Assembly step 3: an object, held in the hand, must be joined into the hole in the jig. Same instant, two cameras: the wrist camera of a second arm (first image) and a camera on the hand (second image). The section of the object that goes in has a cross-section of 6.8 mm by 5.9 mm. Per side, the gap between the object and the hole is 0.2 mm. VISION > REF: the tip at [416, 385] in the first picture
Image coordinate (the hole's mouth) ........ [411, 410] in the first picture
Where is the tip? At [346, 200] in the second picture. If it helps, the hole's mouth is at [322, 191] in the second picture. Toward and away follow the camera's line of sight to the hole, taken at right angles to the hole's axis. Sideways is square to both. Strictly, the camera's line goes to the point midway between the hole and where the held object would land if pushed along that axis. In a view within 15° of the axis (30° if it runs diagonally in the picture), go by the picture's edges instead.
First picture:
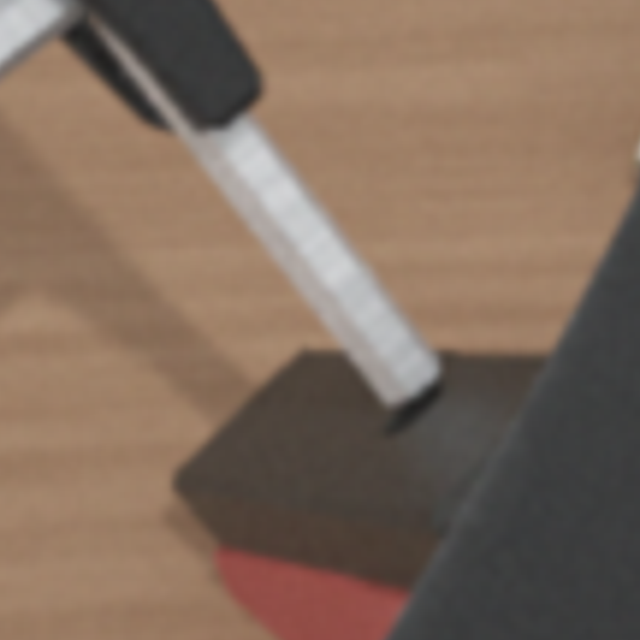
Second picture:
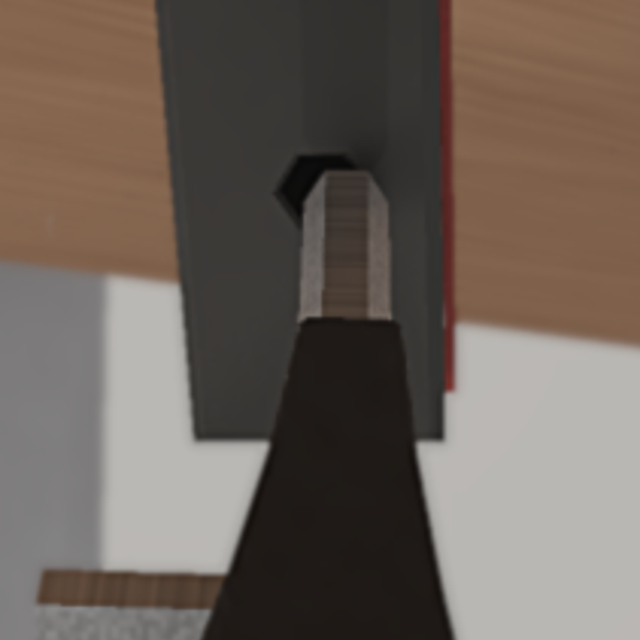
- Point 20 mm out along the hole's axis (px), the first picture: [285, 257]
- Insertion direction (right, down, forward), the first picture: [0.59, 0.79, 0.17]
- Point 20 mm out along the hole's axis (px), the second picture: [310, 322]
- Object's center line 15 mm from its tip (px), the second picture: [345, 298]
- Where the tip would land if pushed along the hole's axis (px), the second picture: [347, 191]
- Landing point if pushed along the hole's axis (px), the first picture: [425, 396]

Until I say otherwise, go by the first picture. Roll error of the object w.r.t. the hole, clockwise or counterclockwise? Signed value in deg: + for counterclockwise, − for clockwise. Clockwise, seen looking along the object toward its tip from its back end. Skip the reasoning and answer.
-3

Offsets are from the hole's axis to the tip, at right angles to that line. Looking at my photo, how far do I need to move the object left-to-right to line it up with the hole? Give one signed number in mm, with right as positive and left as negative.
-1.9 mm

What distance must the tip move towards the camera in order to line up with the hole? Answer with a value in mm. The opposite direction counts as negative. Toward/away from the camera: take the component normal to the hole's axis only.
0.5
